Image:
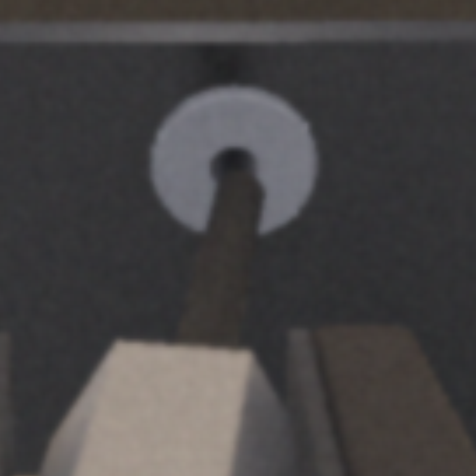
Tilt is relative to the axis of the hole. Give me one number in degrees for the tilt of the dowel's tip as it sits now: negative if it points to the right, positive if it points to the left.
-7.9°

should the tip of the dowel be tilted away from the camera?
no

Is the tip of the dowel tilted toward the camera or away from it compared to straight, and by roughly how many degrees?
Away from the camera, 6.2°

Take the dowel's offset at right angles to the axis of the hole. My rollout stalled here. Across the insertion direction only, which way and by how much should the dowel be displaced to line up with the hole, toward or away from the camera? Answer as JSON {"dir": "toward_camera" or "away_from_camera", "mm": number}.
{"dir": "away_from_camera", "mm": 2.9}
